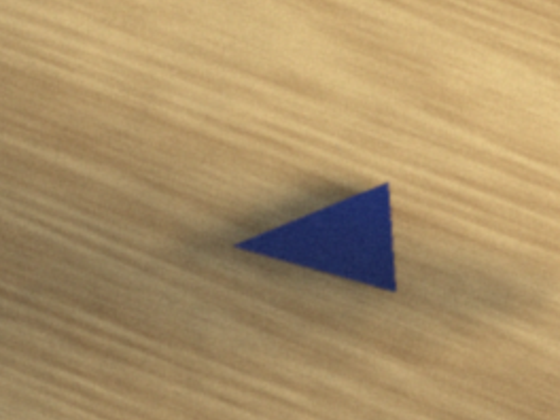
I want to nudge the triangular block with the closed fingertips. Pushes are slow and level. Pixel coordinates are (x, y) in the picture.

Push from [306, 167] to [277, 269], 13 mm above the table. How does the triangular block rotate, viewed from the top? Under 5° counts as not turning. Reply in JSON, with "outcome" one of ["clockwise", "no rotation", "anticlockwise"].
{"outcome": "anticlockwise"}

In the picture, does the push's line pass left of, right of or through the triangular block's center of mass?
Left of it

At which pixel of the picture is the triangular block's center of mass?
[339, 240]
